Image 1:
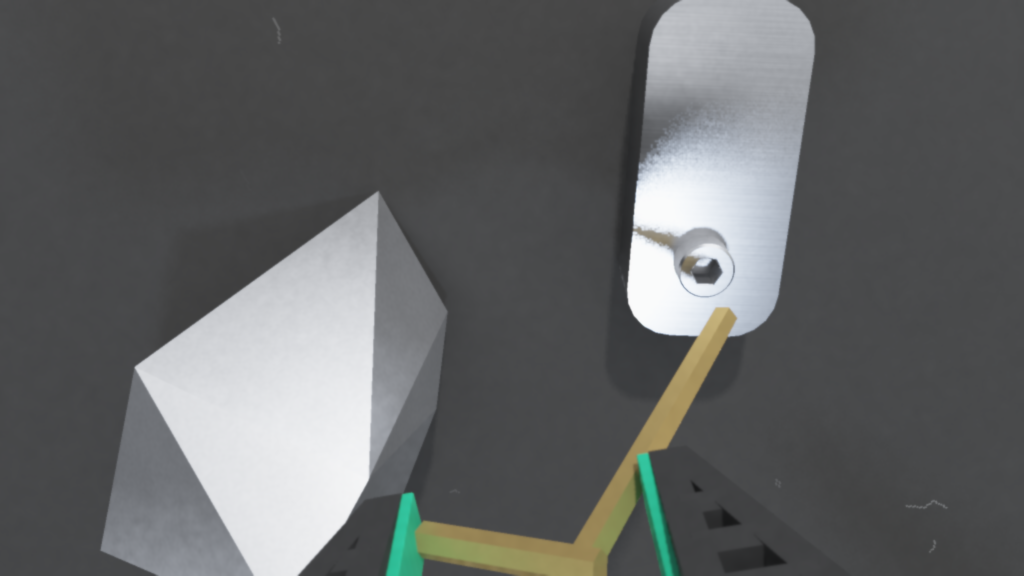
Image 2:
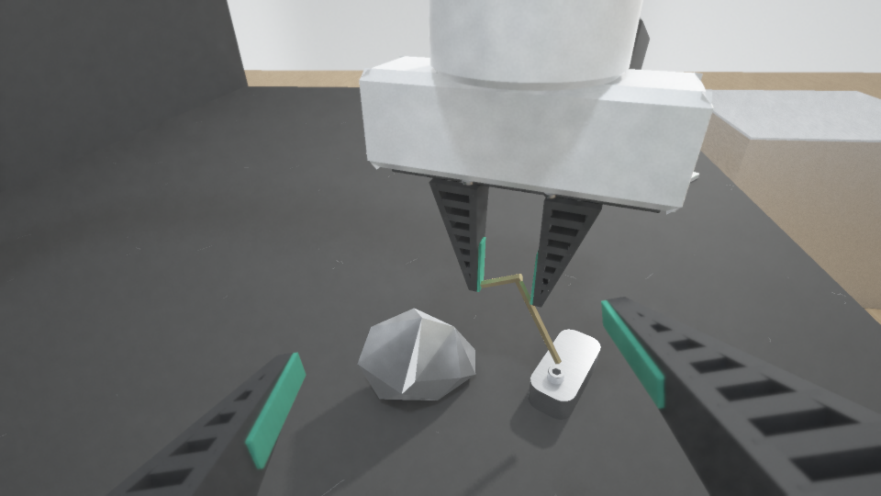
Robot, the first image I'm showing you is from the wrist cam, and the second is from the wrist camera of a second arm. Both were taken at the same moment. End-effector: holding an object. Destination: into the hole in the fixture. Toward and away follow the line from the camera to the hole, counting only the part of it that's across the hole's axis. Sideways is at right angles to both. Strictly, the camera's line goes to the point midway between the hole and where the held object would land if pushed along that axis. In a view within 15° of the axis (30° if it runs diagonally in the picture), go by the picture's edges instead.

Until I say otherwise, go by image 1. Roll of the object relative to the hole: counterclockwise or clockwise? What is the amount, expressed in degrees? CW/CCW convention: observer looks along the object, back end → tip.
counterclockwise, 13°
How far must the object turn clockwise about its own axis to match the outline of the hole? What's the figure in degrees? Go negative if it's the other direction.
13
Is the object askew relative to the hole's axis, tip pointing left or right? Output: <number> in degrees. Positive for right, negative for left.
26
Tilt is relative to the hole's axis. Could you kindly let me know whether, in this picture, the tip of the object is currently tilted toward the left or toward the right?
The tip is tilted toward the right.
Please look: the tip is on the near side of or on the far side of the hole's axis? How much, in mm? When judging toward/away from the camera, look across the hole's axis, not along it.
far side, 3.3 mm
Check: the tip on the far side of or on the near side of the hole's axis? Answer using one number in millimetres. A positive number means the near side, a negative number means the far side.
-3.3
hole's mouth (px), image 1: [706, 271]
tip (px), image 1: [724, 317]
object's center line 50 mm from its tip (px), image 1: [605, 524]
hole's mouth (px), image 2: [556, 371]
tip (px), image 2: [558, 362]
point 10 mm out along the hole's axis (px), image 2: [558, 358]
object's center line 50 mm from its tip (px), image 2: [522, 289]
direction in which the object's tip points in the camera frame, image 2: [0.45, 0.82, 0.35]
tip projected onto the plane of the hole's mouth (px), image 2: [555, 376]
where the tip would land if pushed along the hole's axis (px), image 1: [710, 291]
